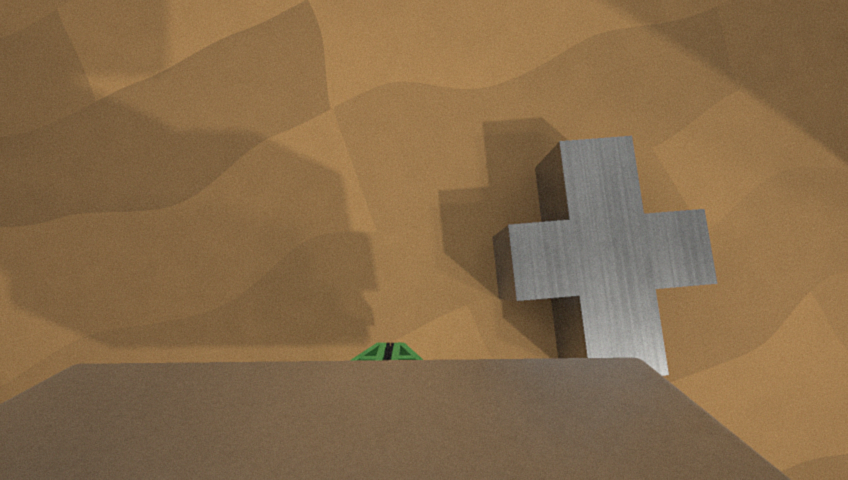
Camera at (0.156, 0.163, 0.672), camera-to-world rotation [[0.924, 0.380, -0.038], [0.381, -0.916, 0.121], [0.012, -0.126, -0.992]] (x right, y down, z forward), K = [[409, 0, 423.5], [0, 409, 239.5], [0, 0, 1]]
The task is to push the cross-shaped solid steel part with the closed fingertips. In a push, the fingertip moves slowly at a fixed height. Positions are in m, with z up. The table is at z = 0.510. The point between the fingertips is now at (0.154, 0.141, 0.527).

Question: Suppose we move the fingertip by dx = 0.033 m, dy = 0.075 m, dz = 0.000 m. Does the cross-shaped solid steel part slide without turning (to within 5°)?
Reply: No.
